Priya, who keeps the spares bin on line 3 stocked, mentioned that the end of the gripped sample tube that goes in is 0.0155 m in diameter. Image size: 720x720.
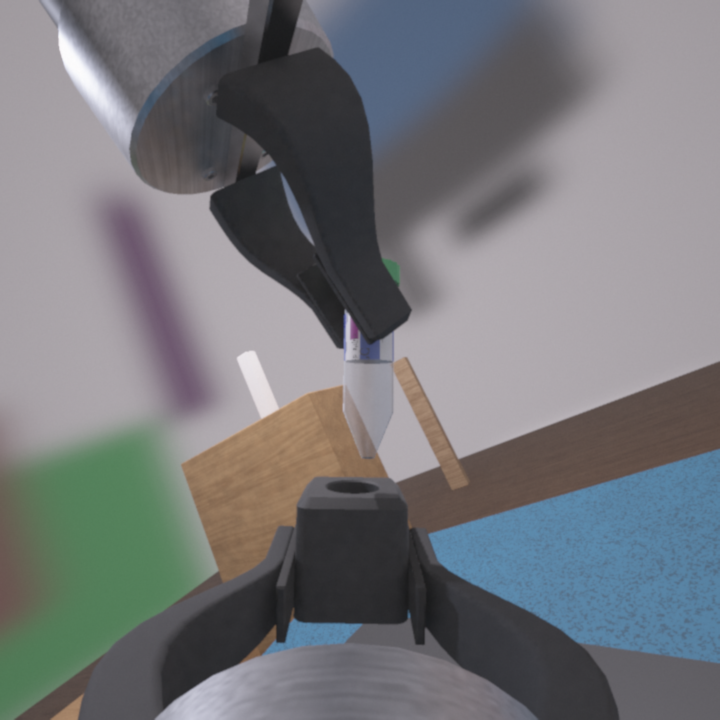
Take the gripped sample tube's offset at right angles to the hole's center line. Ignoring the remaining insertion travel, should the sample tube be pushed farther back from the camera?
Yes.
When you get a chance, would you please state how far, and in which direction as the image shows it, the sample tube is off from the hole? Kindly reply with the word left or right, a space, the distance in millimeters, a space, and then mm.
right 4.4 mm
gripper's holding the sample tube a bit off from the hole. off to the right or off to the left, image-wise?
to the right
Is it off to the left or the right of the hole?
right
